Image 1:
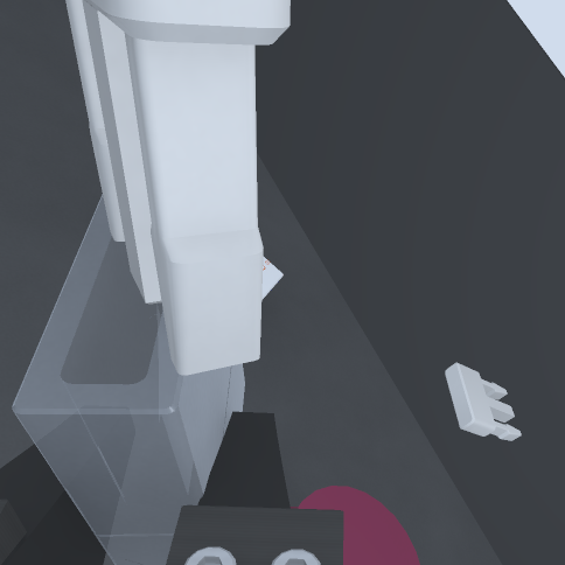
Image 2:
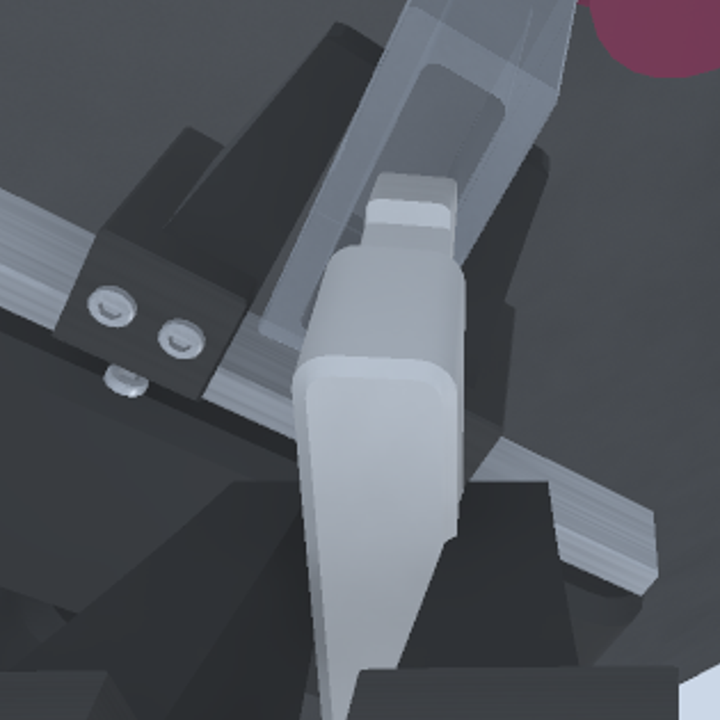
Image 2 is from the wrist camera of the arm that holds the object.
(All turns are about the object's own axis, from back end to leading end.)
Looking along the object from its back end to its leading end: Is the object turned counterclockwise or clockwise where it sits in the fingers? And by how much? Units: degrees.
Clockwise, 7°
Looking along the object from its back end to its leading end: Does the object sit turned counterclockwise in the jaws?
No
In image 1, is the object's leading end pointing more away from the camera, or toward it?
Away
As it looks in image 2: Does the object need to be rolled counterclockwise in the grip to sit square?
Yes
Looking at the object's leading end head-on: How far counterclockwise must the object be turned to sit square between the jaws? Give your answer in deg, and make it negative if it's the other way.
-7
